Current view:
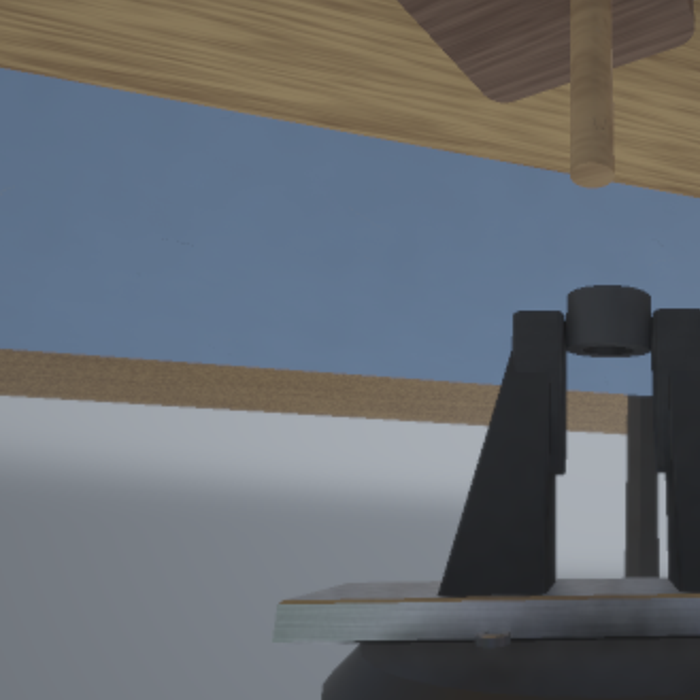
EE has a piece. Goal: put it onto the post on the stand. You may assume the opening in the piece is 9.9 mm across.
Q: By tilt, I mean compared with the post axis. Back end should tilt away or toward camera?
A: toward
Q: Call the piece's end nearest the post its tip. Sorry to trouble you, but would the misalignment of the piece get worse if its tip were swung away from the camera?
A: No
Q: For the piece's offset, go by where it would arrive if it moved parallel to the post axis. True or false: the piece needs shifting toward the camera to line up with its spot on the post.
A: False
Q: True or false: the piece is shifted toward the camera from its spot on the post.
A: True
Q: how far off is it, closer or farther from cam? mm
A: closer, 1 mm
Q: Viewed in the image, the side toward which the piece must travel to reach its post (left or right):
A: Left
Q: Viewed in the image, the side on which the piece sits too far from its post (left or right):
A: Right
